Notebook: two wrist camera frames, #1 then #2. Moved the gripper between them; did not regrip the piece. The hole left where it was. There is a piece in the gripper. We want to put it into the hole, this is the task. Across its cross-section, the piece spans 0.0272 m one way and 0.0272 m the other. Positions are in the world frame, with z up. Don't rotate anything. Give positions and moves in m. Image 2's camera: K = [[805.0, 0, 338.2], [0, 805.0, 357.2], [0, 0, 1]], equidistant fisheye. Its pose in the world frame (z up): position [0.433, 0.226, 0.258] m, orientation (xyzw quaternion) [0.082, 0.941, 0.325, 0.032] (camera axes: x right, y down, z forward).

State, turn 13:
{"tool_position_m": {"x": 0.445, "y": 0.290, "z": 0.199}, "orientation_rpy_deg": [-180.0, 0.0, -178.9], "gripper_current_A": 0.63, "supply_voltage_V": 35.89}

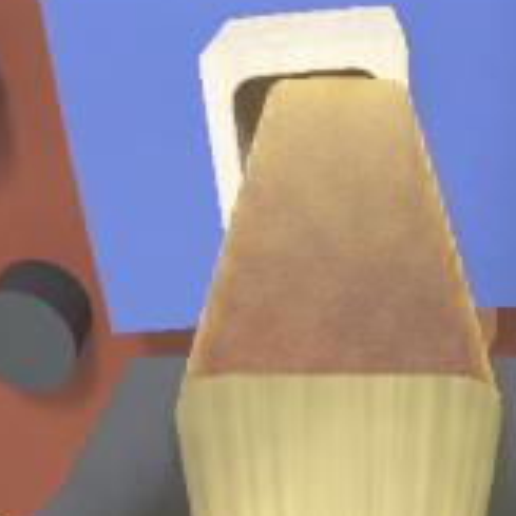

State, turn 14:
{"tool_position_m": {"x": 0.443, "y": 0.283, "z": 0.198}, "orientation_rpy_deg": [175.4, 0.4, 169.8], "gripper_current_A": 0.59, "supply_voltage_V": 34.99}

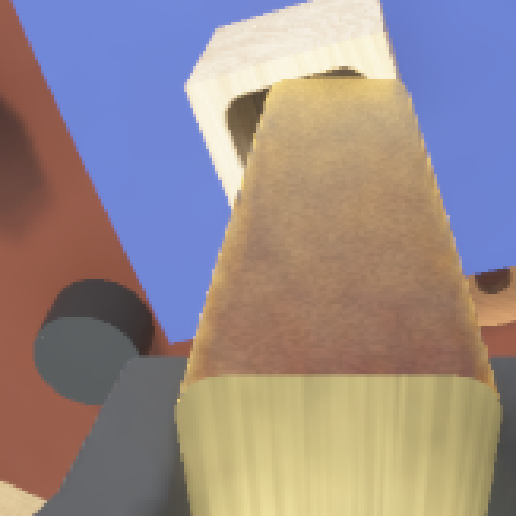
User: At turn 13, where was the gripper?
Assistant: {"x": 0.445, "y": 0.290, "z": 0.199}

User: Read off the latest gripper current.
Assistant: 0.59 A

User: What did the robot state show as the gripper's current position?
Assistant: {"x": 0.443, "y": 0.283, "z": 0.198}

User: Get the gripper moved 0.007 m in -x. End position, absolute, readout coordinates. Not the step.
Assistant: {"x": 0.436, "y": 0.283, "z": 0.198}
